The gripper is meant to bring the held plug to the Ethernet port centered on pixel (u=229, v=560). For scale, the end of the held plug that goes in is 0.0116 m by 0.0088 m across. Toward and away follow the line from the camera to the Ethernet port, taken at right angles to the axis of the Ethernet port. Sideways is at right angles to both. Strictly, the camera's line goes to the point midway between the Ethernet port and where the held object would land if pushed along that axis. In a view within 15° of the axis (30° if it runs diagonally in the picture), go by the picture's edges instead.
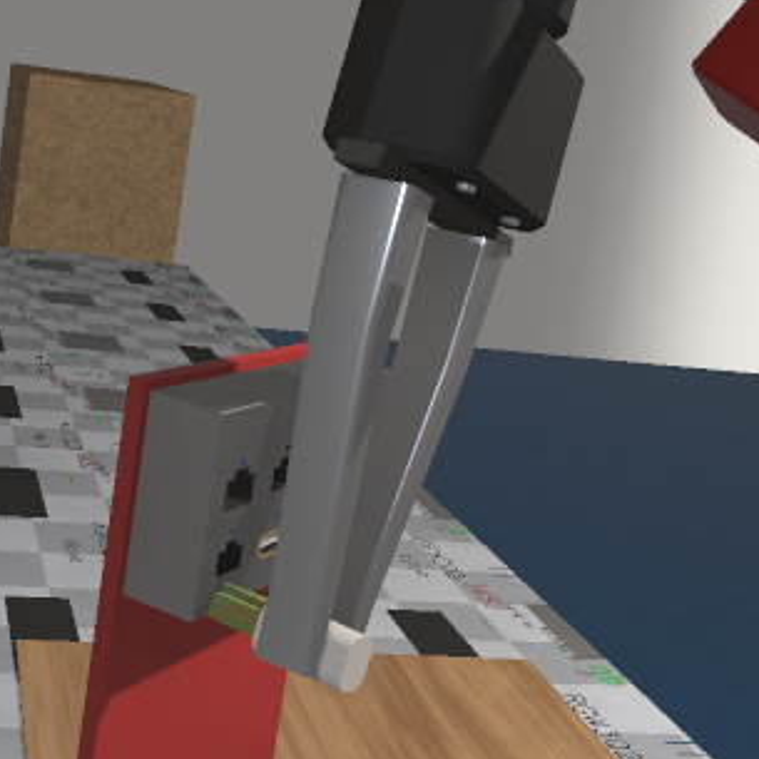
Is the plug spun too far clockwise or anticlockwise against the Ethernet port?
clockwise
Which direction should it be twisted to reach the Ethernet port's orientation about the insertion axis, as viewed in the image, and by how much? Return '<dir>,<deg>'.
counterclockwise,15.5
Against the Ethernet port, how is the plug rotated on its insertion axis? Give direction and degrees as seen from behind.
Clockwise 15.5°
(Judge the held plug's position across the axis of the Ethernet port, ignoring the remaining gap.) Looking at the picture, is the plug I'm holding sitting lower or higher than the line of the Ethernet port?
lower
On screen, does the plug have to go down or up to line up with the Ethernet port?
Up
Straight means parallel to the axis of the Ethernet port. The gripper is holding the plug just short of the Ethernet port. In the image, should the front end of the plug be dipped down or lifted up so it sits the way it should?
down
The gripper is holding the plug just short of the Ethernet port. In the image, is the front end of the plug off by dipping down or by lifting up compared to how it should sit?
up
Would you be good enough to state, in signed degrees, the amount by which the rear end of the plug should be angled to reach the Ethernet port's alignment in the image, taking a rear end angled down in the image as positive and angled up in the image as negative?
-2.1°
